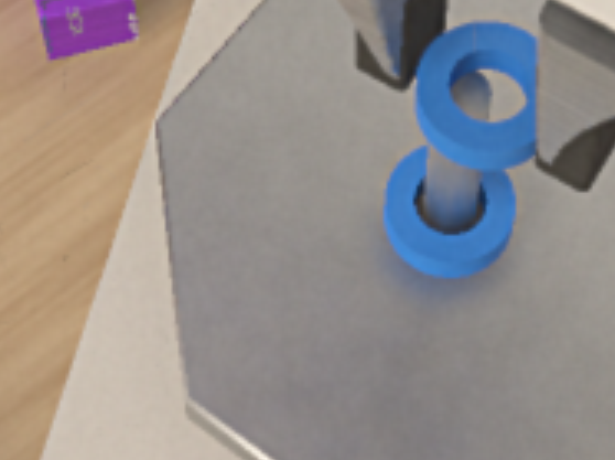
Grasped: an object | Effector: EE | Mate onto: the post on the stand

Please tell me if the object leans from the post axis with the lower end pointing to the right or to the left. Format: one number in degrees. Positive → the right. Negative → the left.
0
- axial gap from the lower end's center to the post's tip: 0 mm
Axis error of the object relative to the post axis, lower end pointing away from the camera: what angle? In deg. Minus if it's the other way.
0
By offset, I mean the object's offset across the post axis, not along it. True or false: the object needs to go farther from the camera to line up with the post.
True
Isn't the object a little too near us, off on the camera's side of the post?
Yes
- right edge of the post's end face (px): (491, 96)
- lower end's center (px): (486, 105)
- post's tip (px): (462, 92)
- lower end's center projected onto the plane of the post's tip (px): (486, 105)
